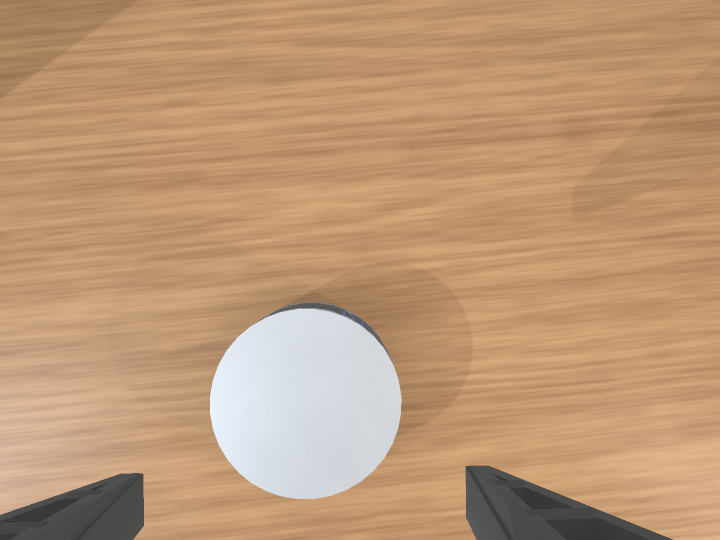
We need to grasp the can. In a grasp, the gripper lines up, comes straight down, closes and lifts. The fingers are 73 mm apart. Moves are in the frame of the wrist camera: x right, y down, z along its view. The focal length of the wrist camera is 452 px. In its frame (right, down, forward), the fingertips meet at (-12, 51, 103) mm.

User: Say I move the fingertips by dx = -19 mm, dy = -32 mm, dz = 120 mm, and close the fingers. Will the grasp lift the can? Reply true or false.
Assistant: false
